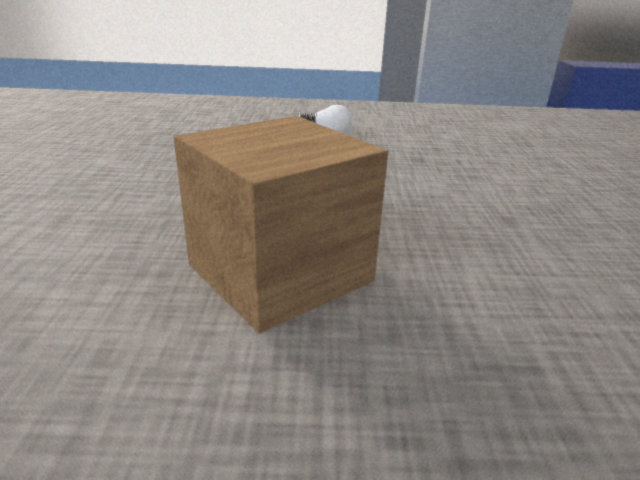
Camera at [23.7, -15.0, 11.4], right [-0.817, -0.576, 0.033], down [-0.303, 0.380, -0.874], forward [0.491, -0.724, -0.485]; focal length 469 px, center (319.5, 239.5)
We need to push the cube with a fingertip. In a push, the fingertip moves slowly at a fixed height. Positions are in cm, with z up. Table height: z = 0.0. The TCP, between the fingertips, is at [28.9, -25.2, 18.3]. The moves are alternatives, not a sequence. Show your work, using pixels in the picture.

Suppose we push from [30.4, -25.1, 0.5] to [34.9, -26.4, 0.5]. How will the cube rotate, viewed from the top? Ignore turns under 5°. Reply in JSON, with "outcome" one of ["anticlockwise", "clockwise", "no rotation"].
Center of mass: [279, 212]
Path: [320, 346] to [248, 282]
Looking along the push, its line passes 1.9 cm left of the center of mass.
Pushing on the left turns it clockwise.
Answer: {"outcome": "clockwise"}

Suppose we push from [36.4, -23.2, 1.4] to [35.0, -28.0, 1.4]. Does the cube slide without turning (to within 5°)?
Center of mass: [279, 212]
Path: [155, 288] to [272, 247]
The line of the push goes through the center of mass.
That leaves almost no lever to turn it.
Answer: Yes

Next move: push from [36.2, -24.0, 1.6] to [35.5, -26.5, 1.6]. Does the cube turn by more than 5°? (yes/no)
Center of mass: [279, 212]
Path: [176, 276] to [237, 256]
The line of the push goes through the center of mass.
That leaves almost no lever to turn it.
Answer: no
